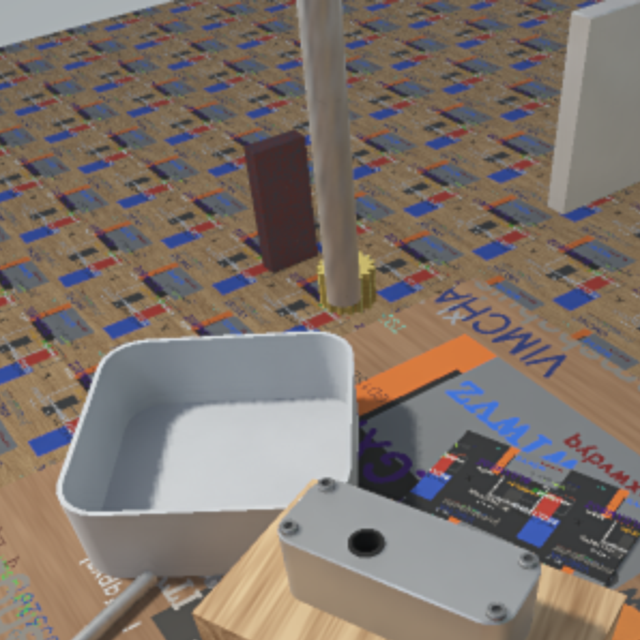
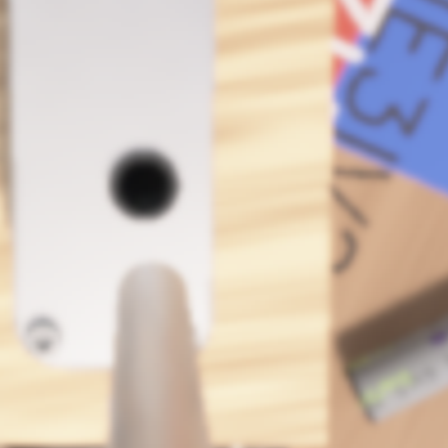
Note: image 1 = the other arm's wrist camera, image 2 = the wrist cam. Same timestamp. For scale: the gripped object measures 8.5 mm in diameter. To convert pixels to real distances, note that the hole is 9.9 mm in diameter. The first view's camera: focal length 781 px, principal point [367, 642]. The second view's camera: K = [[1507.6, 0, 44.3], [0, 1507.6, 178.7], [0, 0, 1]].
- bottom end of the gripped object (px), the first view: [344, 297]
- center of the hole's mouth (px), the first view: [366, 541]
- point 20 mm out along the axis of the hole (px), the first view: [362, 498]
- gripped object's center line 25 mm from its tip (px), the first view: [335, 191]
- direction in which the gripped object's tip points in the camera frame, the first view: [0.06, 0.59, 0.81]
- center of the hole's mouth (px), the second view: [143, 186]
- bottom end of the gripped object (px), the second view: [152, 296]
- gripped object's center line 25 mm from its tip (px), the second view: [154, 351]
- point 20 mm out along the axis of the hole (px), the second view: [144, 204]
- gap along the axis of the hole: 87.9 mm
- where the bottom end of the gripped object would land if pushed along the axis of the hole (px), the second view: [148, 186]
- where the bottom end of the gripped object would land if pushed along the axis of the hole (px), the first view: [365, 543]
